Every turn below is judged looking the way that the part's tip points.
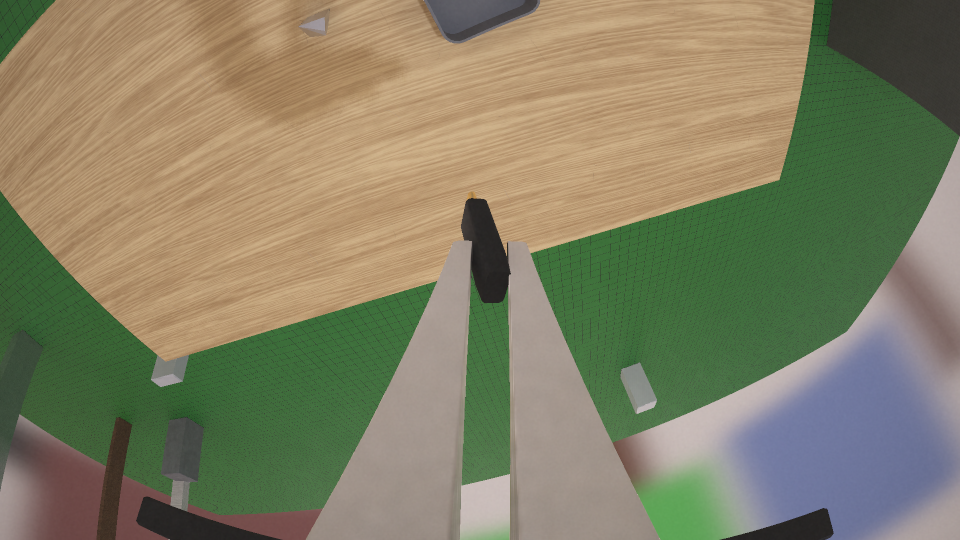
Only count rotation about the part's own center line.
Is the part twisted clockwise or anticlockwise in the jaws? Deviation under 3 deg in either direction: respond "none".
clockwise

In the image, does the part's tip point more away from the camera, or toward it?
away

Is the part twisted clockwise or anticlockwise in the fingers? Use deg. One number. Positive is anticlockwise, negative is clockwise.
-11
